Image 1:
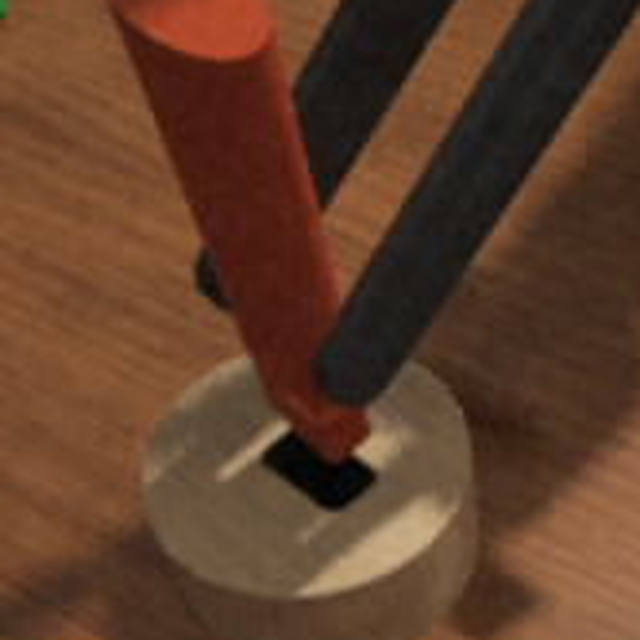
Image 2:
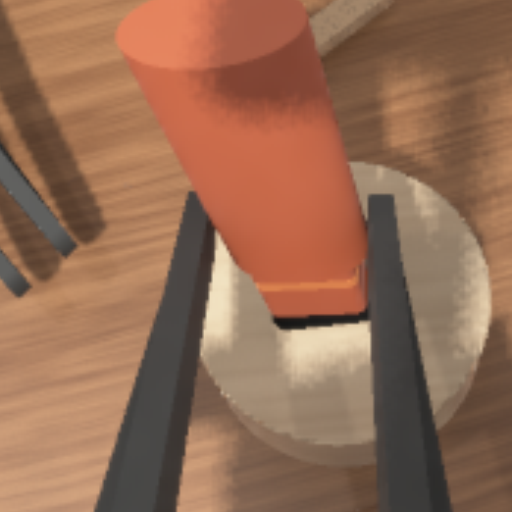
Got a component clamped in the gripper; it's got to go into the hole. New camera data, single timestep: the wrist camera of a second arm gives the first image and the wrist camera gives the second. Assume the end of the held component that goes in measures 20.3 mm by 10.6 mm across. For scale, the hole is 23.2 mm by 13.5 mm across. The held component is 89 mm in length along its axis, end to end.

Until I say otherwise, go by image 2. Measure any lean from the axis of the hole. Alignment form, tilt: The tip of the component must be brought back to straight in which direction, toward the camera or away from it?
The tip must be brought back 6° away from the camera.

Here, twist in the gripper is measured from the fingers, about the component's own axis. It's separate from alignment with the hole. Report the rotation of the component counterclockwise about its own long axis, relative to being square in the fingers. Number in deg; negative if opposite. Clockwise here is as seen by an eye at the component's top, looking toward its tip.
-1

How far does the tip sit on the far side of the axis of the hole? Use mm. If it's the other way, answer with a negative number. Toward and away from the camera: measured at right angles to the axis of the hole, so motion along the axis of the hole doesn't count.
-2.9

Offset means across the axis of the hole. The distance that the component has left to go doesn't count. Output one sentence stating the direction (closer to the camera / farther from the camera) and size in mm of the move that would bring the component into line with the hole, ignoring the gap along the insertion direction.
Move it 2.9 mm farther from the camera.

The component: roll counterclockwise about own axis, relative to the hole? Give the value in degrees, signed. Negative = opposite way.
-7
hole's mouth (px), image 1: (318, 466)
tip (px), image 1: (320, 419)
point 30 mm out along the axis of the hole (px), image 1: (288, 359)
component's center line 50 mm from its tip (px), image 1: (260, 233)
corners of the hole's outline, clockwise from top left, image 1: (253, 457), (302, 418), (384, 475), (335, 517)
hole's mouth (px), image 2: (323, 297)
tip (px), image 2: (319, 292)
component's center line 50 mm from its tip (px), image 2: (268, 171)
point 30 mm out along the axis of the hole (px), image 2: (315, 247)
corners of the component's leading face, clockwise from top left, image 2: (274, 272), (365, 268), (365, 313), (271, 316)
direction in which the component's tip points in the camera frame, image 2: [0.16, 0.57, 0.80]
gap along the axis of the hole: 12.0 mm
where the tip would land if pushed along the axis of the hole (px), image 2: (322, 310)
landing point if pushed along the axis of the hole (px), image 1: (331, 459)
